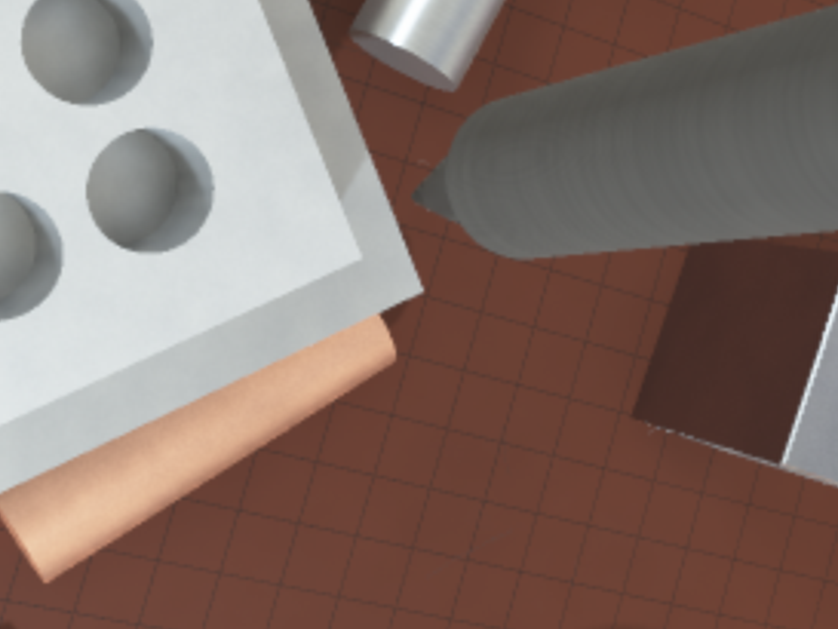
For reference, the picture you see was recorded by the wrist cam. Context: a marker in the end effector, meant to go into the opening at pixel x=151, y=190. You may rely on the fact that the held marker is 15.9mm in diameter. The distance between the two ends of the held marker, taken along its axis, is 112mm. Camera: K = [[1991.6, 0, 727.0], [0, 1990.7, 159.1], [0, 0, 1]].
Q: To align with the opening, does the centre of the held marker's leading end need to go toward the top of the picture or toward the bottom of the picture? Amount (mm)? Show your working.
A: Leading end at (418, 196), opening at (151, 190)
Gap along the axis ≈ 73.6 mm
Pushed straight in, it lands at (237, 174)
Its miss has a component of 14.5 px toward the top of the picture
Scale that way ≈ 7.09 px/mm
Offset = 14.5 / 7.09 = 2.0 mm
Final answer: Down, 2.0 mm
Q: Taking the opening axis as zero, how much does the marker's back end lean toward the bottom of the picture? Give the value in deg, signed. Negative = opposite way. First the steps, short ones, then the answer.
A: Leading end at (418, 196)
50 mm back along its center line: (613, 160)
If it were straight, that would be at (616, 220)
The difference has a component of 60.0 px toward the top of the picture
At about 11.34 px/mm, that's 60.0 / 11.34 = 5.3 mm
Its back end leans asin(5.3 / 50) = 6° that way, so its leading end points toward the bottom of the picture
Final answer: -6
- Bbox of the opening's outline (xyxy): [86, 127, 214, 253]
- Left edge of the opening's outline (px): (86, 192)
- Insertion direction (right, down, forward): [-0.48, -0.03, 0.87]
